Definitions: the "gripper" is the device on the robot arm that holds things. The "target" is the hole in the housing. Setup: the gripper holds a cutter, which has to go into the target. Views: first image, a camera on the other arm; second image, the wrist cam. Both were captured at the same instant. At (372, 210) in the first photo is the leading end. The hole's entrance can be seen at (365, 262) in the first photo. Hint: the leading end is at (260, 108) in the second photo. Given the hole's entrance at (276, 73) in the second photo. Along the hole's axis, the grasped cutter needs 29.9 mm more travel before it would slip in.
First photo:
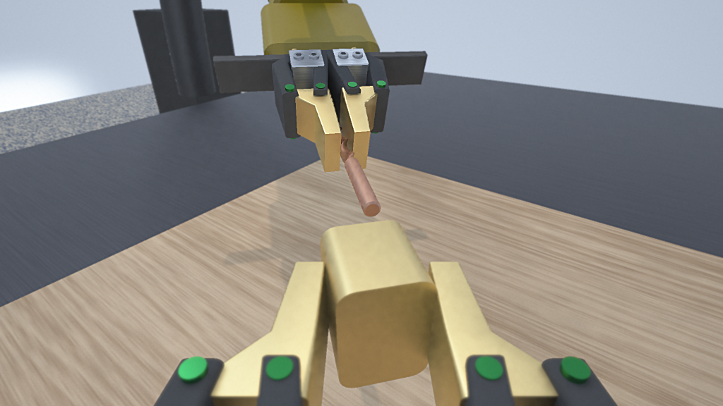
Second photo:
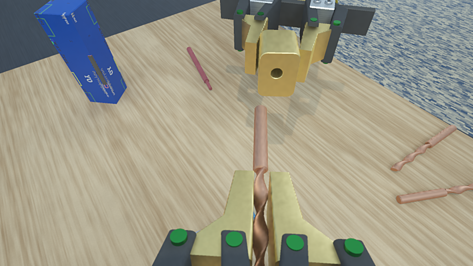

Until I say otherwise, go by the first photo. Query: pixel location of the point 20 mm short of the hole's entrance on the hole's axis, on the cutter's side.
(351, 225)
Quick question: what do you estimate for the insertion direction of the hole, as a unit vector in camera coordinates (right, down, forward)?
[0.22, 0.49, -0.84]
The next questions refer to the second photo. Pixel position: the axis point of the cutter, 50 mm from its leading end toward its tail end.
(260, 192)
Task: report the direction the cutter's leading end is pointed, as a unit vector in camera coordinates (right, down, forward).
[0.07, -0.75, 0.66]
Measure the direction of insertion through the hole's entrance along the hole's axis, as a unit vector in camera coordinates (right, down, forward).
[0.06, -0.76, 0.64]
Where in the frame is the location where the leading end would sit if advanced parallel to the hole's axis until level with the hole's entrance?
(260, 74)
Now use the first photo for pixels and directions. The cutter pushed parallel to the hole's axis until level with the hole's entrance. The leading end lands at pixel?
(397, 261)
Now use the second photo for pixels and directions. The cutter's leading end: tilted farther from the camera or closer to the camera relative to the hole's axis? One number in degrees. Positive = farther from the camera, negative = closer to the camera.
1
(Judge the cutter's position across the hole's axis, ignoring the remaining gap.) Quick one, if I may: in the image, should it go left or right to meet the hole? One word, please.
right
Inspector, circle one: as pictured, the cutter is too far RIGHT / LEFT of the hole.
Left
